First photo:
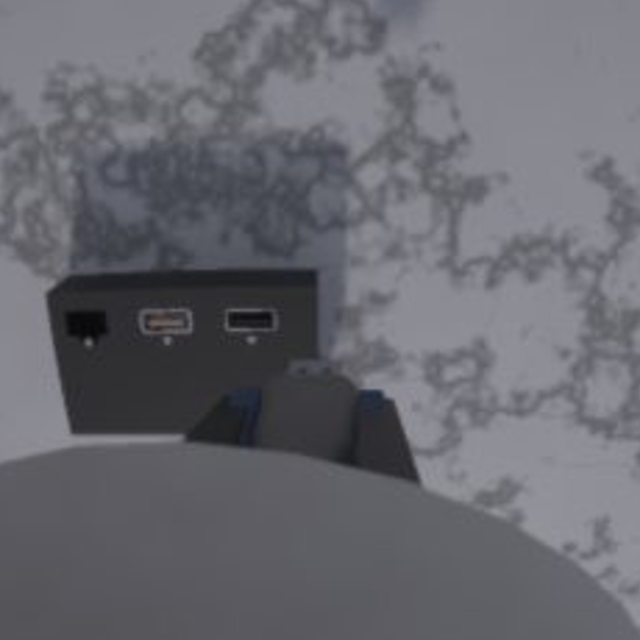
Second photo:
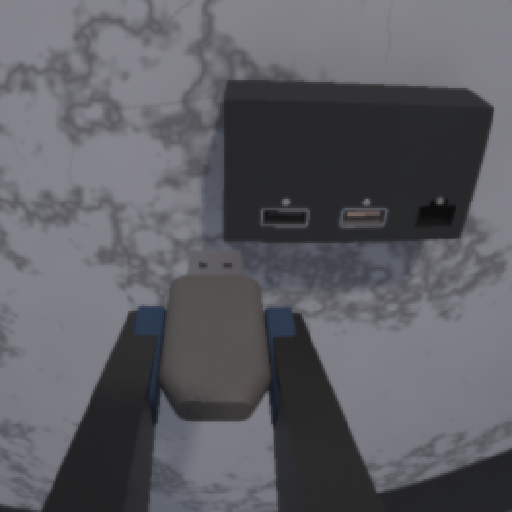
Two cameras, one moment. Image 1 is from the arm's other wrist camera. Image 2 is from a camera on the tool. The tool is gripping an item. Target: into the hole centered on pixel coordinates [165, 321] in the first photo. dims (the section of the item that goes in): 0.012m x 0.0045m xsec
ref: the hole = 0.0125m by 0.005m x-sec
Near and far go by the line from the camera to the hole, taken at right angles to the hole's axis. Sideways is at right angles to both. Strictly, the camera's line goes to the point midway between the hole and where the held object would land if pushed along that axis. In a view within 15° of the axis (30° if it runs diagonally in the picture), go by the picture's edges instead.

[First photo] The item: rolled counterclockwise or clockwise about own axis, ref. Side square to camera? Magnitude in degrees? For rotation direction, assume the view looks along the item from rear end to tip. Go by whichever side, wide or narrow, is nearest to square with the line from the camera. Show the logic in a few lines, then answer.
Across its tip, its midline runs from (290, 368) to (343, 369)
Square to the camera, that would run from (291, 363) to (343, 373)
So it's rolled about 10° counterclockwise
=> counterclockwise, 10 degrees
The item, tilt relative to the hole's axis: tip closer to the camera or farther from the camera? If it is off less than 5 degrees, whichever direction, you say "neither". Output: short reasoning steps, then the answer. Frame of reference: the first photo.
If it were straight, the item would be seen about 24° from end-on
It's seen about 26° from end-on
Its rear end leans 26 - 24 = 2° farther from the camera, so its tip points closer to the camera
=> neither
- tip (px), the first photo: (317, 368)
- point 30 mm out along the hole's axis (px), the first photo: (133, 368)
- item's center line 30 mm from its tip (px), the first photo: (304, 438)
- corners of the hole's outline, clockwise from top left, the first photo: (142, 312), (187, 311), (189, 329), (144, 330)
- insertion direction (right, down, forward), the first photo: [-0.11, -0.43, 0.89]
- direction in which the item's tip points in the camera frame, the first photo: [-0.06, -0.46, 0.89]
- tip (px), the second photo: (215, 257)
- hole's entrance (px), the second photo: (363, 217)
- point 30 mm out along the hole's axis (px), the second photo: (390, 289)
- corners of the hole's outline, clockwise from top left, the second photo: (343, 210), (385, 210), (382, 224), (341, 225)
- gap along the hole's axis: 22.7 mm
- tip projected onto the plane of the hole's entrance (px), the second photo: (220, 205)
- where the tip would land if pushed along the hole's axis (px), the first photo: (319, 332)
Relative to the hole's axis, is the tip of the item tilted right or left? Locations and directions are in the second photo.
left
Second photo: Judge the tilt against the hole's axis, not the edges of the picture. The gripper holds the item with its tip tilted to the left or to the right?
The tip is tilted to the left.
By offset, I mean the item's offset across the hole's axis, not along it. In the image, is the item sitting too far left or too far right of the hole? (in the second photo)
Left
